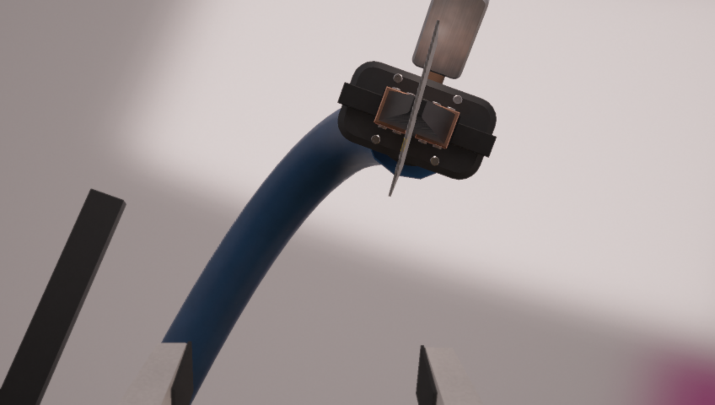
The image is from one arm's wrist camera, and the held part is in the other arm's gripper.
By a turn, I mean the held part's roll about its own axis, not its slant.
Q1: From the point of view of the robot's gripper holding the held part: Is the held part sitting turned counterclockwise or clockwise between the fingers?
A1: Clockwise
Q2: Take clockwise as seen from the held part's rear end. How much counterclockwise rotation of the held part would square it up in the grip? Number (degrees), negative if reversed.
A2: 5
